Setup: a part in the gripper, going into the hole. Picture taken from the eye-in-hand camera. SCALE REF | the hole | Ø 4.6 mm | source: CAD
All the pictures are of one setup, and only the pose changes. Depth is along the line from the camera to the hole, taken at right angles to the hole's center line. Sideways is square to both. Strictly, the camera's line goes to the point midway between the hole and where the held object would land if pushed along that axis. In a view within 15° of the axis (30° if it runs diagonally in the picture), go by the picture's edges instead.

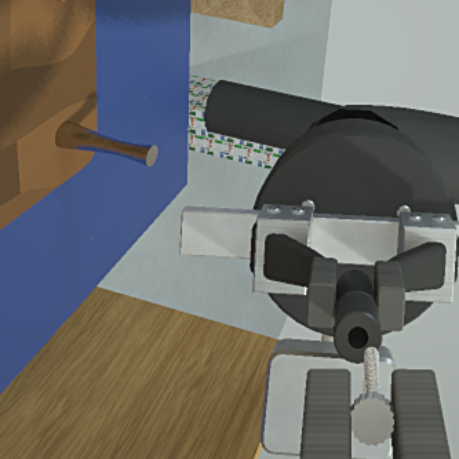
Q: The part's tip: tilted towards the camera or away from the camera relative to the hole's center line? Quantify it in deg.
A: Towards, 3 degrees
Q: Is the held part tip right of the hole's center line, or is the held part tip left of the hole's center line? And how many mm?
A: Right, 2.5 mm
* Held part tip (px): (371, 353)

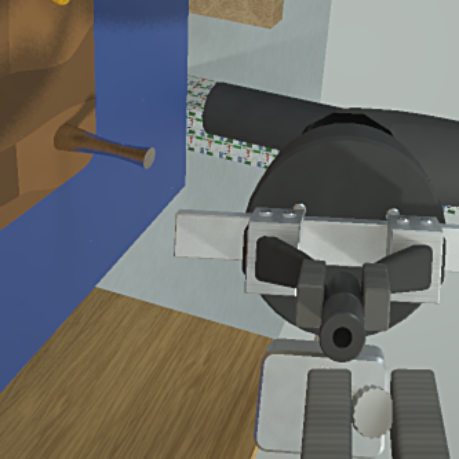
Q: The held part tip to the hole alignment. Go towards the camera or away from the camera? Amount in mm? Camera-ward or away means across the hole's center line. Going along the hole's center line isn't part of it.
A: Towards, 1.5 mm
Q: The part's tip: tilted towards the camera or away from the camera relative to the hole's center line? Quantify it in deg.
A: Away, 7 degrees
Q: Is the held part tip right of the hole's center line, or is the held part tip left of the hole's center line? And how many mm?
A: Left, 3.5 mm
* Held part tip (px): (324, 372)

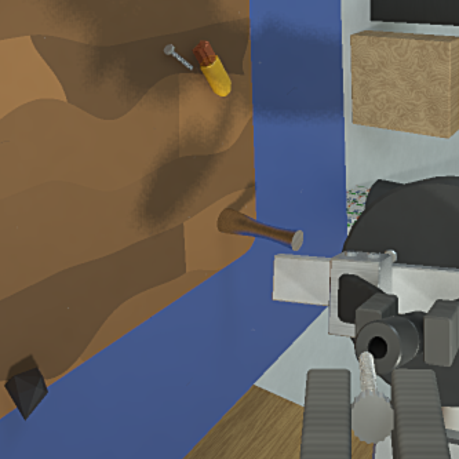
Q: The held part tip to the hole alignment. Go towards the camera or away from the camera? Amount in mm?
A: Away, 0.2 mm
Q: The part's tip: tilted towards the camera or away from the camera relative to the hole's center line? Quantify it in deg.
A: Away, 13 degrees
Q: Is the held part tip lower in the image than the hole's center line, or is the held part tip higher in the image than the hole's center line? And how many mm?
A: Lower, 1.2 mm
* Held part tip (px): (365, 359)

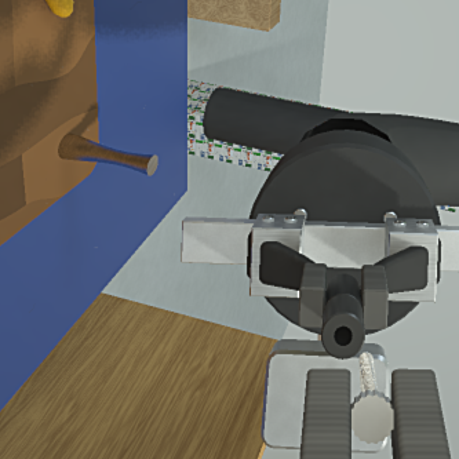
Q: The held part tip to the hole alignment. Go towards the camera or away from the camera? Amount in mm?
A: Away, 2.8 mm
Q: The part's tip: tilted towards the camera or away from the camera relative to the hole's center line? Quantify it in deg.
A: 0 degrees
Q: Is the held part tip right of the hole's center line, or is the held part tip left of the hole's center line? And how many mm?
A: Right, 4.8 mm
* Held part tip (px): (365, 359)

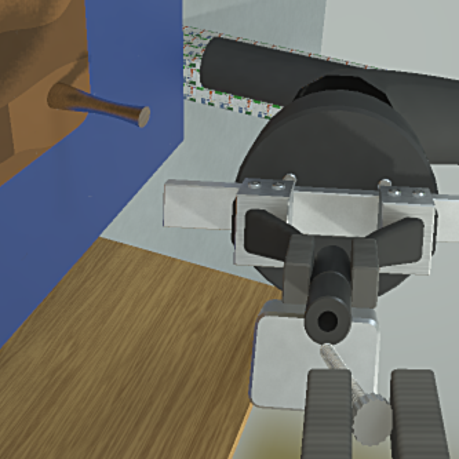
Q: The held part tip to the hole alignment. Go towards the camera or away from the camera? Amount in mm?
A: Towards, 0.5 mm
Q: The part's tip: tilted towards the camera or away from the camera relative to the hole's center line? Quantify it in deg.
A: 0 degrees
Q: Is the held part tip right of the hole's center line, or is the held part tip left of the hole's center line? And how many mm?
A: Right, 0.1 mm
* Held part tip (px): (326, 350)

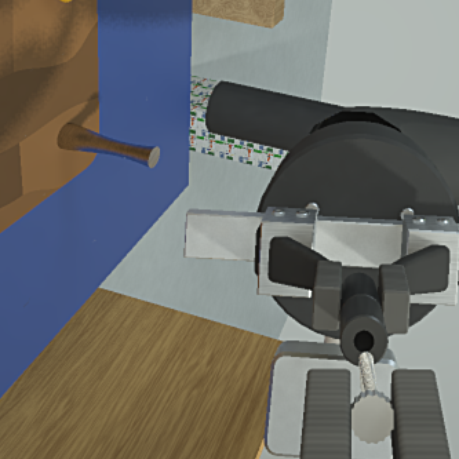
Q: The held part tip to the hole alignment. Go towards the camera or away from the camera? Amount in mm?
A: 0.0 mm
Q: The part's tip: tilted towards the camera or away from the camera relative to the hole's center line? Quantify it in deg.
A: 0 degrees
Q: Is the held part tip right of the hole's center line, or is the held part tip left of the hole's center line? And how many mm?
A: 0.0 mm
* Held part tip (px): (365, 359)

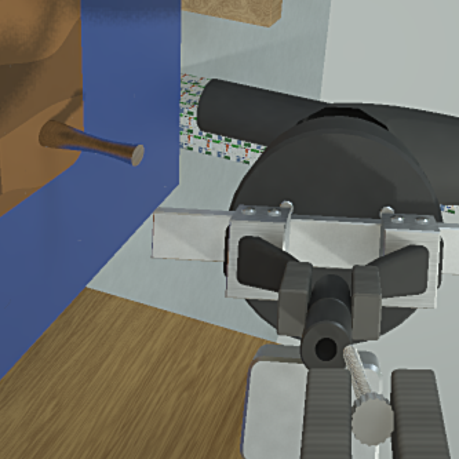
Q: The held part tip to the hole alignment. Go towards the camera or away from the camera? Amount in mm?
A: 0.0 mm
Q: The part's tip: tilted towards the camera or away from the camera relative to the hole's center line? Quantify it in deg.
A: Towards, 4 degrees
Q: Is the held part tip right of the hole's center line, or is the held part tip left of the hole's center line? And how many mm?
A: Right, 4.9 mm
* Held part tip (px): (350, 352)

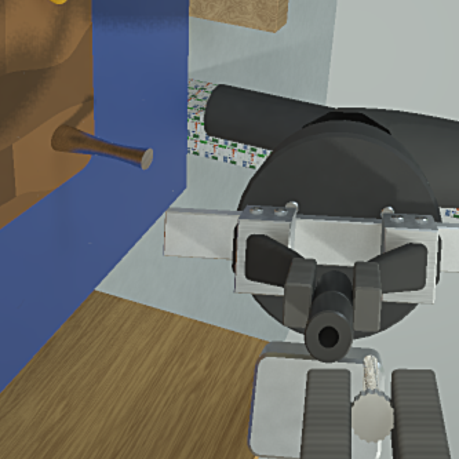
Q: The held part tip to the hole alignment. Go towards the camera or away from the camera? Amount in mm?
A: Towards, 1.8 mm
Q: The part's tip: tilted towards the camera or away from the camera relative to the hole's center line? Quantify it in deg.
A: Away, 1 degree
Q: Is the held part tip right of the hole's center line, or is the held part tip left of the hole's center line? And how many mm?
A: Right, 8.8 mm
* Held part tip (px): (370, 362)
